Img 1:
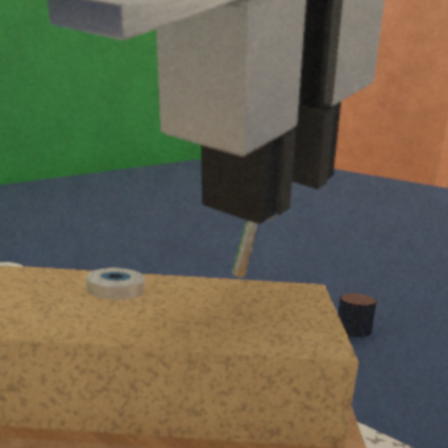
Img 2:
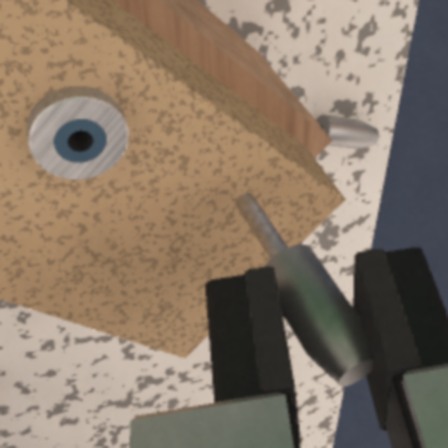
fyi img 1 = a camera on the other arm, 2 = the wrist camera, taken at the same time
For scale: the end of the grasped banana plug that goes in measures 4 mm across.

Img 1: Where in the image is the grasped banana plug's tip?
(238, 275)
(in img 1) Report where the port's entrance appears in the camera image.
(115, 276)
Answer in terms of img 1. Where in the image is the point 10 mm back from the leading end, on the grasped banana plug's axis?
(247, 241)
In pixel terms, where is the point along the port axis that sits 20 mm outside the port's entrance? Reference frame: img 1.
(117, 203)
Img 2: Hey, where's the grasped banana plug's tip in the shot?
(243, 198)
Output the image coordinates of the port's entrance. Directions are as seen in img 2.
(80, 141)
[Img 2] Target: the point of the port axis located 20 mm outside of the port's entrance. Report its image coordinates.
(100, 215)
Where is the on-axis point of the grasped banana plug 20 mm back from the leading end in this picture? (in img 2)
(292, 273)
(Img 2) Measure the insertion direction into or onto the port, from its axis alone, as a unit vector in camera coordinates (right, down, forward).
[-0.36, -0.58, 0.73]
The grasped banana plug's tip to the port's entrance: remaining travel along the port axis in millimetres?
0.4 mm
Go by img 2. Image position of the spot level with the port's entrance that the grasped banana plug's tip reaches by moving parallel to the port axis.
(242, 197)
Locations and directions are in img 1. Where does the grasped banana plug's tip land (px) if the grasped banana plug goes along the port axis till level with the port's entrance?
(237, 276)
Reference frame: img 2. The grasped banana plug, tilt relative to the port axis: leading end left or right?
Left
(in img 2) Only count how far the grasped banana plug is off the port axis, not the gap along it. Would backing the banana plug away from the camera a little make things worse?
Yes
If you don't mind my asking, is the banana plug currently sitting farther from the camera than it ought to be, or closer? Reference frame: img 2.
farther
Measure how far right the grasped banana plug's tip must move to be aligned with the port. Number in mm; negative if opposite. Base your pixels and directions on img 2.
-22.5
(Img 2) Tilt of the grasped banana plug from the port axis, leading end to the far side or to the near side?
Near side
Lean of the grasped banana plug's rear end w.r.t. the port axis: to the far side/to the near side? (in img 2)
Far side
